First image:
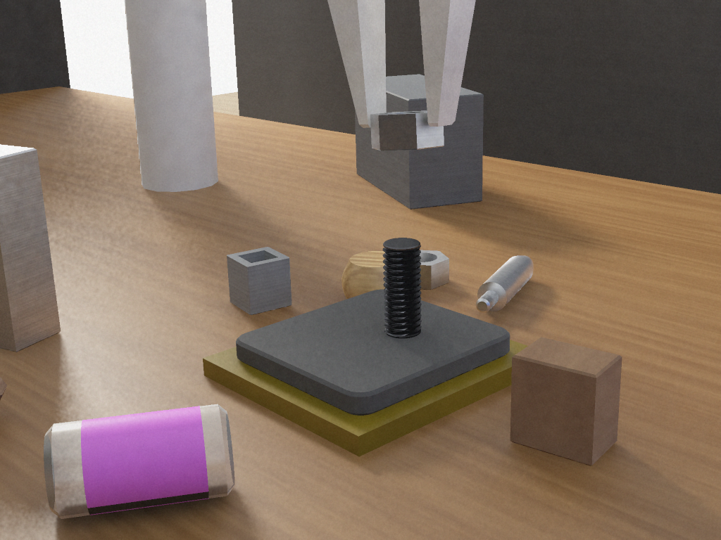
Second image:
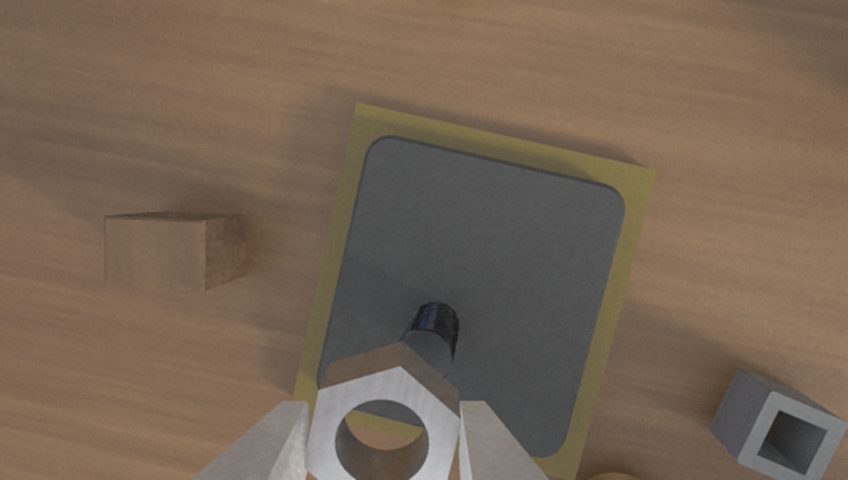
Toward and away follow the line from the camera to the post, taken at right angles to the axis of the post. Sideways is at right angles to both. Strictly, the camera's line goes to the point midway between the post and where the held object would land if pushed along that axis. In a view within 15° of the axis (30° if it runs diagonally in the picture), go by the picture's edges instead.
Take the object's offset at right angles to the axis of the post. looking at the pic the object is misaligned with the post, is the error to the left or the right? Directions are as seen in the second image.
to the left
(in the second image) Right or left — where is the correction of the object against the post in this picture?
Right
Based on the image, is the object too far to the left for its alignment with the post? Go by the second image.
Yes
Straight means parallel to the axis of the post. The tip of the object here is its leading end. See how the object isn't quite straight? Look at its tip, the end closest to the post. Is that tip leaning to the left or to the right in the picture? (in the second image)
Left
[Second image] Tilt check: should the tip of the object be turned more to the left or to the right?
right
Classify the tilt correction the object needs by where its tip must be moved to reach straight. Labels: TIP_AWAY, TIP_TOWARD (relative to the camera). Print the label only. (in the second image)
TIP_AWAY
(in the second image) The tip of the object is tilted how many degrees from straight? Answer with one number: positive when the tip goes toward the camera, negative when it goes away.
+3°
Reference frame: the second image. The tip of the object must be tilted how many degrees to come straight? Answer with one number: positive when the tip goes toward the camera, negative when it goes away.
-3°
